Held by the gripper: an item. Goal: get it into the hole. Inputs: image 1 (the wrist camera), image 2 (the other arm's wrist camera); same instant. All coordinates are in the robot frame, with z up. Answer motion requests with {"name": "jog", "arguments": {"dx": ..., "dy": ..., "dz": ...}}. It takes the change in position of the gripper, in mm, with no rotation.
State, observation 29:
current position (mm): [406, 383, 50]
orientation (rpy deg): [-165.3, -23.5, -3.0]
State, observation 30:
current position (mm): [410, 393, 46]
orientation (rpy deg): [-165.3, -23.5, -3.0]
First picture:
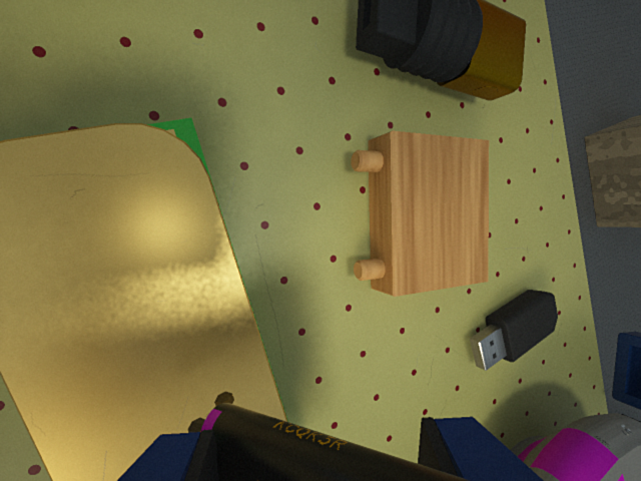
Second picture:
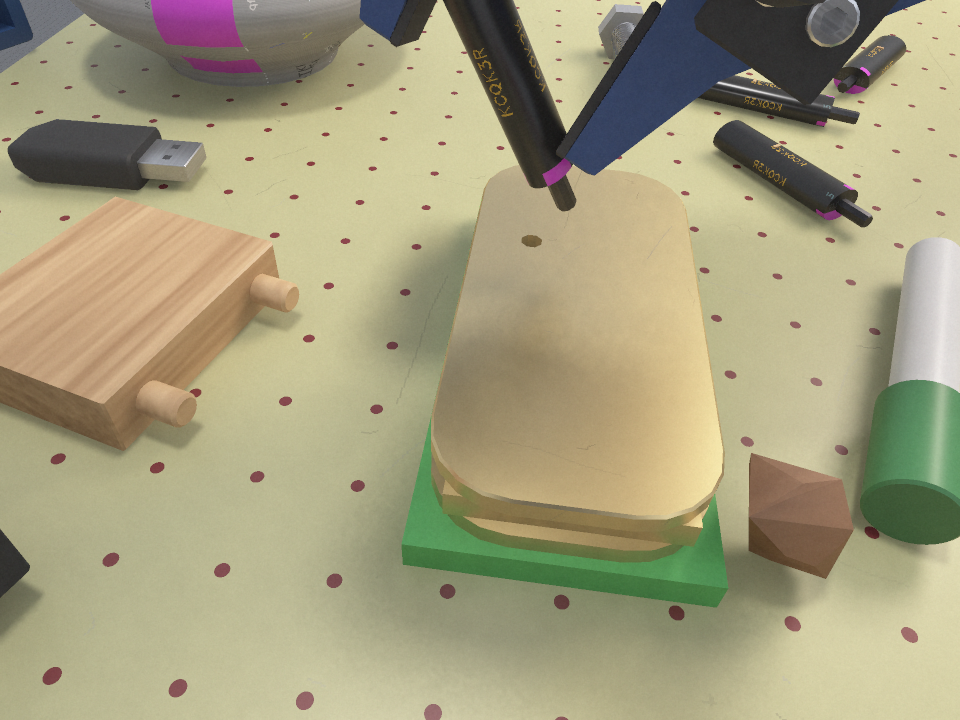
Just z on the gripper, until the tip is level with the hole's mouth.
{"name": "jog", "arguments": {"dx": 0, "dy": 0, "dz": -11}}
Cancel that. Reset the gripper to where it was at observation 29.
{"name": "jog", "arguments": {"dx": -4, "dy": -10, "dz": 4}}
